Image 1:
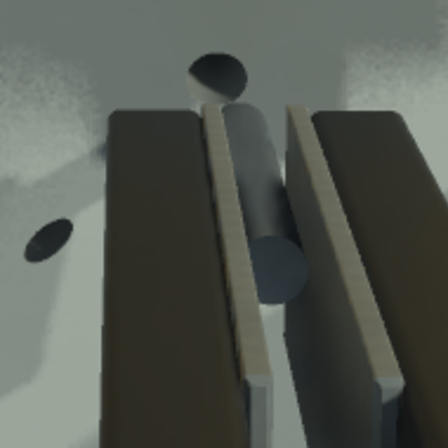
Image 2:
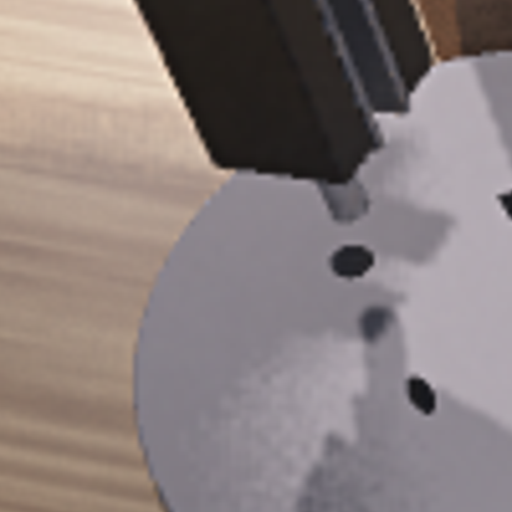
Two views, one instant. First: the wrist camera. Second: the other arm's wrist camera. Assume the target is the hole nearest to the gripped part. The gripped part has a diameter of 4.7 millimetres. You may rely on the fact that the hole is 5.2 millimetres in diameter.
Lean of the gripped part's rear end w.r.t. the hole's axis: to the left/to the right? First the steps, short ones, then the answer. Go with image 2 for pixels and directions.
Tip at [350, 209]
10 mm back along its center line: [320, 142]
If it were straight, that would be at [338, 146]
The difference has a component of 16.7 px to the left
At about 9.02 px/mm, that's 16.7 / 9.02 = 1.9 mm
Its rear end leans asin(1.9 / 10) = 11° that way, so its tip points to the right
Final answer: Left

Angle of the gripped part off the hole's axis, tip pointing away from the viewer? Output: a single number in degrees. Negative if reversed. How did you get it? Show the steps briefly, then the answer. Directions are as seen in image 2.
Tip at [350, 209]
10 mm back along its center line: [320, 142]
If it were straight, that would be at [338, 146]
The difference has a component of 8.7 px away from the viewer
At about 6.31 px/mm, that's 8.7 / 6.31 = 1.4 mm
Its rear end leans asin(1.4 / 10) = 8° that way, so its tip points toward the viewer
Final answer: -8

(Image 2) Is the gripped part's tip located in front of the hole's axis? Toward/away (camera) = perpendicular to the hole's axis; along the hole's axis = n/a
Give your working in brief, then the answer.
Image 2: tip at [350, 209], hole at [351, 261]
Image 1: tip at [238, 130], hole at [216, 79]
Let g be the gap along the axis, d the offset away from image 2's camera, and s the offset to the right in image 2
s ≈ 1.0 mm
In image 2 it looks 5.9 mm out along the axis: 0.69 g + 0.72 d = 5.9
In image 1 it looks 4.2 mm out along the axis: 0.51 g - 0.43 d + 0.75 s = 4.2
Solving: g = 7.6 mm, d = 0.9 mm
Final answer: No
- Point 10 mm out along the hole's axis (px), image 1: [224, 143]
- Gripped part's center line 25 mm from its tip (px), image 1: [267, 256]
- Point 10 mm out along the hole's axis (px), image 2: [339, 201]
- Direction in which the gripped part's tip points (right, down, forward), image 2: [0.24, 0.64, 0.73]
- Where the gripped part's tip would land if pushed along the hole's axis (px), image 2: [359, 254]
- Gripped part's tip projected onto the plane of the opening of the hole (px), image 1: [232, 82]

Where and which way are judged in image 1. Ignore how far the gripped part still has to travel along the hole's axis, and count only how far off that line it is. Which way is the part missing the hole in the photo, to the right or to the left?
It's missing it to the right.

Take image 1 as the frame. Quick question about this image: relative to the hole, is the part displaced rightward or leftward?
It's displaced rightward.
